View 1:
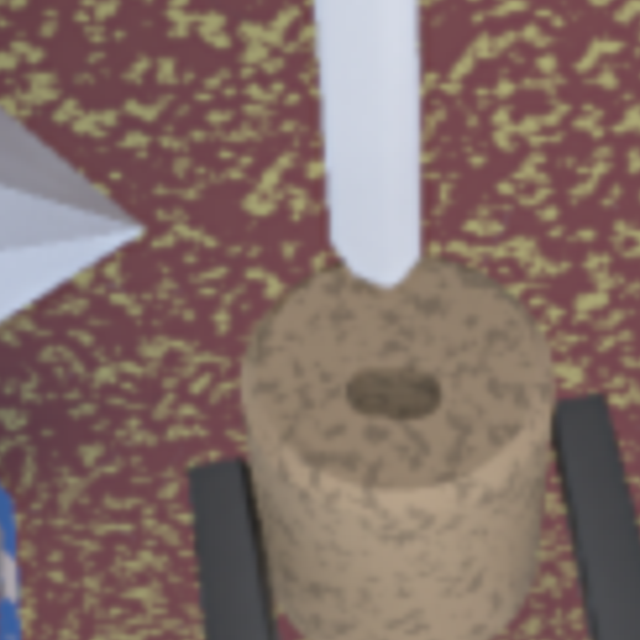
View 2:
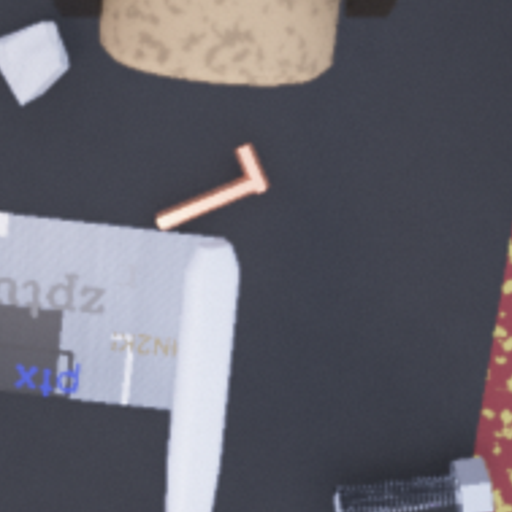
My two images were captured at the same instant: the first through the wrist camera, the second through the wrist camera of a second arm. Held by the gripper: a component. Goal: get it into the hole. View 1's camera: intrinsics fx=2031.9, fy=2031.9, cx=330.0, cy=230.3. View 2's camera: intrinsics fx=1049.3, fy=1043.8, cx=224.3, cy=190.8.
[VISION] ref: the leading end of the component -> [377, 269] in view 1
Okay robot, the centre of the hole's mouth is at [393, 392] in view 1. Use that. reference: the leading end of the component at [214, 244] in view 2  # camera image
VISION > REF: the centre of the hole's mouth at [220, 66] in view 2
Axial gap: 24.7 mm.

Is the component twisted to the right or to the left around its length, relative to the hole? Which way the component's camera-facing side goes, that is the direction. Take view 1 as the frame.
left
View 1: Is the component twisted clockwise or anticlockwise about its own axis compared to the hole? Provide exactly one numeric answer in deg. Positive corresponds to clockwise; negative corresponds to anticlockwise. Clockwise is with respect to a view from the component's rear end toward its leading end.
22
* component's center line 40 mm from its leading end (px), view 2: [191, 490]
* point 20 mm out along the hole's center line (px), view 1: [391, 275]
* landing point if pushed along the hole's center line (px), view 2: [232, 71]
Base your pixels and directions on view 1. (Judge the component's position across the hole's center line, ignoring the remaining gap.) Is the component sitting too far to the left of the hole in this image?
Yes
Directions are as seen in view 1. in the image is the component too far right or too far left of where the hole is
too far left
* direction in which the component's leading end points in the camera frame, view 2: [0.09, -0.95, -0.30]
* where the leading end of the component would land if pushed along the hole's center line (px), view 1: [381, 415]
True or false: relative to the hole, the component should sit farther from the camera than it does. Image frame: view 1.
True
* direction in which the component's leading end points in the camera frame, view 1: [0.04, 0.61, 0.79]
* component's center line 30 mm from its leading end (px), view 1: [367, 38]
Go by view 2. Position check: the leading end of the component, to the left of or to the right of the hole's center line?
right
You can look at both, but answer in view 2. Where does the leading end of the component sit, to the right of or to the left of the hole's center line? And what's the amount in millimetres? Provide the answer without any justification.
right, 1.7 mm
